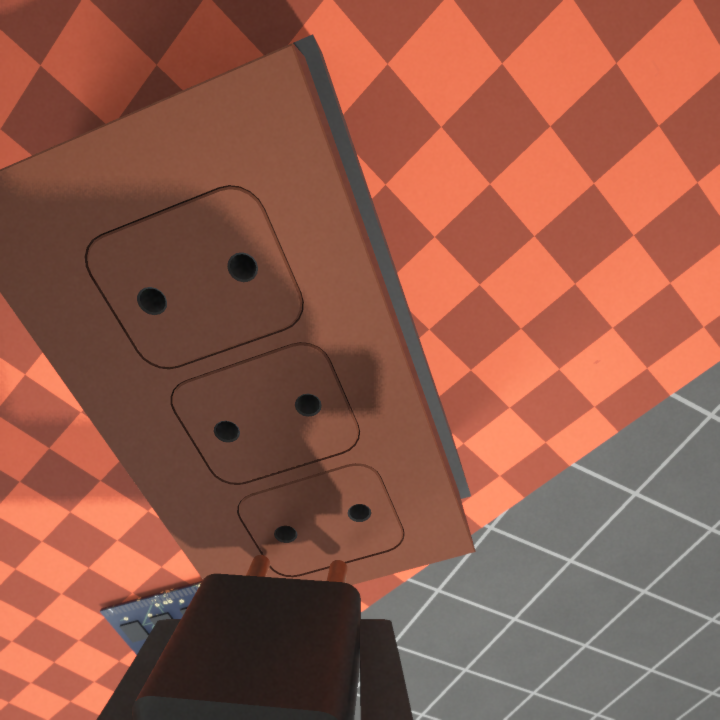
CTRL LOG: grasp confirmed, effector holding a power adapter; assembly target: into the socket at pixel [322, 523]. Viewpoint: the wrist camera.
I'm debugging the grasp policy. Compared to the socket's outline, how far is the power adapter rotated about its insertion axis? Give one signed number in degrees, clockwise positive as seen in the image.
20.0°
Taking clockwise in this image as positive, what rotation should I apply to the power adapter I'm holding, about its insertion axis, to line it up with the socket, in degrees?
-20.0°
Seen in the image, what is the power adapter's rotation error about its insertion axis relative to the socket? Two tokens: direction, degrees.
clockwise 20.0
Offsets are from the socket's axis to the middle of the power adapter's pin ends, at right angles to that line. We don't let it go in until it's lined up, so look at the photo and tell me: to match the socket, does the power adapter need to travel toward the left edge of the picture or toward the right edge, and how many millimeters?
Toward the right edge, 4.4 mm
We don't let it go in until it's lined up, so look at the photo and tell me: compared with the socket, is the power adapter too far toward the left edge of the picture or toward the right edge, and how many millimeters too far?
Toward the left edge, 4.4 mm
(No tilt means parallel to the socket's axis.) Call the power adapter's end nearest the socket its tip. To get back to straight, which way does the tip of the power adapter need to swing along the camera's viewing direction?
Toward the camera
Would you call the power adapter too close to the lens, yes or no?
No
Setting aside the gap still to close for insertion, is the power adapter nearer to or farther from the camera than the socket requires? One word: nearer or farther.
farther
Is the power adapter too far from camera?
Yes
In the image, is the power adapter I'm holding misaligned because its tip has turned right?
Yes
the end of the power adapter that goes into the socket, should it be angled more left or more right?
left
